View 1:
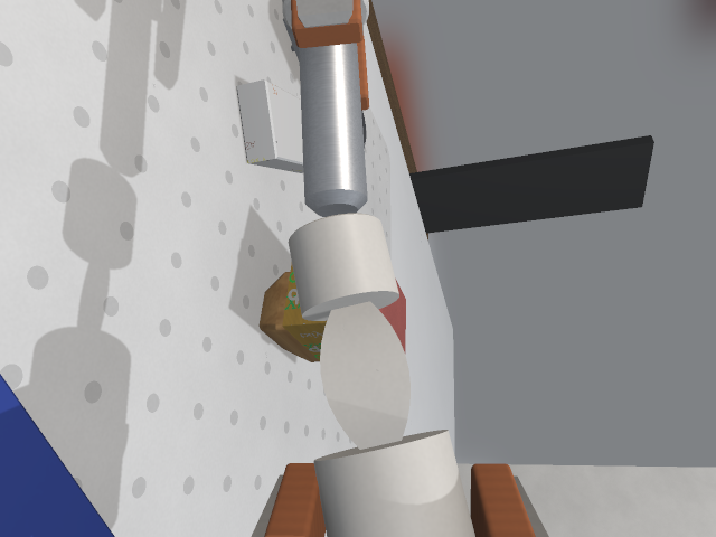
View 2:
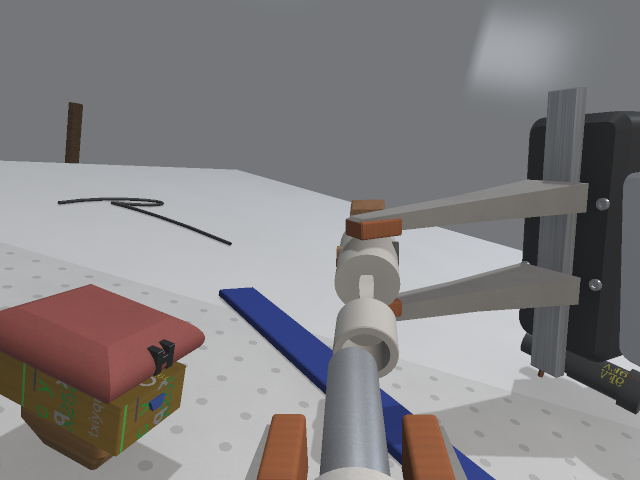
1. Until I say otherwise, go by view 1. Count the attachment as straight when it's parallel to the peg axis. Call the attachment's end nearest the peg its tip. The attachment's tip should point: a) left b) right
b
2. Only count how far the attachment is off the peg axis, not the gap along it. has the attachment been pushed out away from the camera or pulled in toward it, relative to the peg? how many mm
pulled in toward the camera, 3 mm
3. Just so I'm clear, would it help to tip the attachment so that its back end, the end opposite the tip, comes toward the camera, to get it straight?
No
